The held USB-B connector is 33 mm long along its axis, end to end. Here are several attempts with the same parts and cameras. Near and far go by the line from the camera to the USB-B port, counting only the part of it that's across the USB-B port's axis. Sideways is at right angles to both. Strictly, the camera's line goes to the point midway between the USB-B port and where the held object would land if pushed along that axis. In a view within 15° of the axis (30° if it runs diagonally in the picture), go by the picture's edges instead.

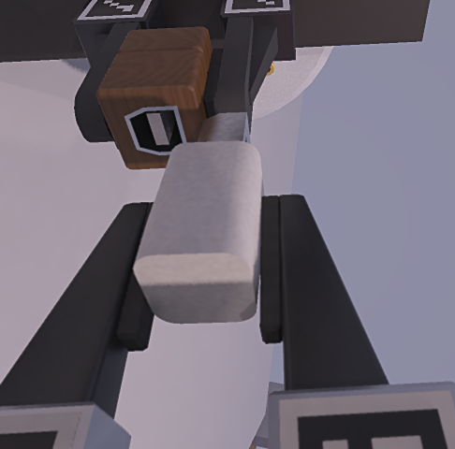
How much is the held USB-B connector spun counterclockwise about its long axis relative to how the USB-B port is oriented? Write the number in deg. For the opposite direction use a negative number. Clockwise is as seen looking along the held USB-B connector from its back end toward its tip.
0.0
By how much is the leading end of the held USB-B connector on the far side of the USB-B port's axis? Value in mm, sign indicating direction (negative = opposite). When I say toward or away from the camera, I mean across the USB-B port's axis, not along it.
-4.4
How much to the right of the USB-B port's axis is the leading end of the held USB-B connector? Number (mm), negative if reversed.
11.4
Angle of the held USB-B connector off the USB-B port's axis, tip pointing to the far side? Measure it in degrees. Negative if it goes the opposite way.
2.4
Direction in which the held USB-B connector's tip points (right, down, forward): [-0.02, -0.69, 0.72]

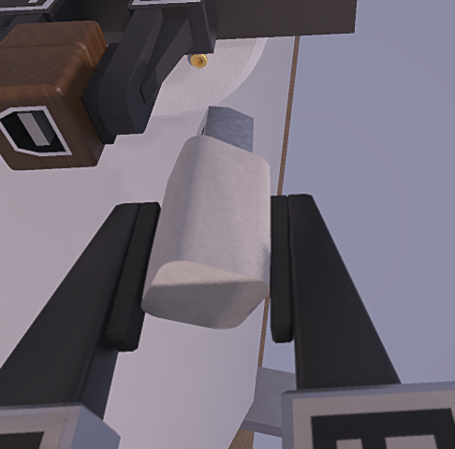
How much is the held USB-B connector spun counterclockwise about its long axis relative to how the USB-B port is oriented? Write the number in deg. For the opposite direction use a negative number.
-30.8
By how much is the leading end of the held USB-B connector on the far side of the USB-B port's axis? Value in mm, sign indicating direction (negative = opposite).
-16.5
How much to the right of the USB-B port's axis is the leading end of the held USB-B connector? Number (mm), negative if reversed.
27.0
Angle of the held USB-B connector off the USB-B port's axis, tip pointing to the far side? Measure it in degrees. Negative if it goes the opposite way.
0.0
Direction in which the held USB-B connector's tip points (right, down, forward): [-0.05, -0.75, 0.66]

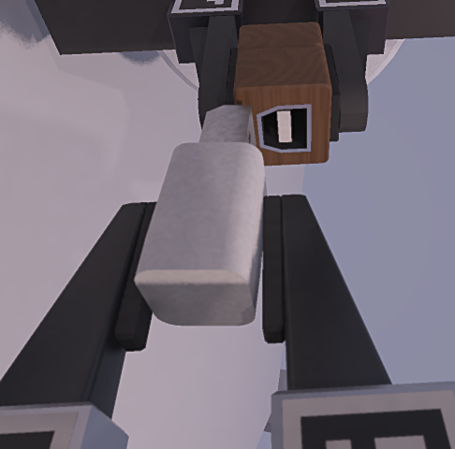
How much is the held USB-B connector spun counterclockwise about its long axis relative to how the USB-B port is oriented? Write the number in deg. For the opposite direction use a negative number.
0.2
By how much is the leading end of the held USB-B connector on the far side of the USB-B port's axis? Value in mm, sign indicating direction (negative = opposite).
-1.3
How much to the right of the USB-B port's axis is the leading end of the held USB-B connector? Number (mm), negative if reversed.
-8.9
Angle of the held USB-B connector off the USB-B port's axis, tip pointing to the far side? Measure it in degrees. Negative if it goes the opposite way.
-1.4
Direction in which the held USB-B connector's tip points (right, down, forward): [0.02, -0.76, 0.65]
